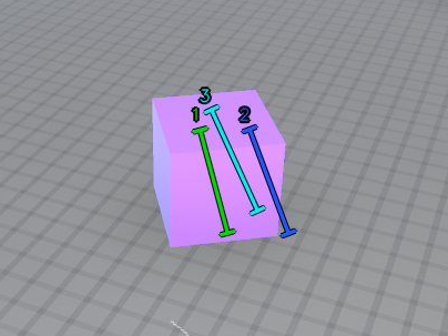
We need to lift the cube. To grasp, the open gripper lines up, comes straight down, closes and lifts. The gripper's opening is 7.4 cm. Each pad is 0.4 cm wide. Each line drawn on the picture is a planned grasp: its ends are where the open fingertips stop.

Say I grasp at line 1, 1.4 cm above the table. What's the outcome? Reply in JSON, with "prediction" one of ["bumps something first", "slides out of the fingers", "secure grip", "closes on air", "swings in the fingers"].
{"prediction": "secure grip"}
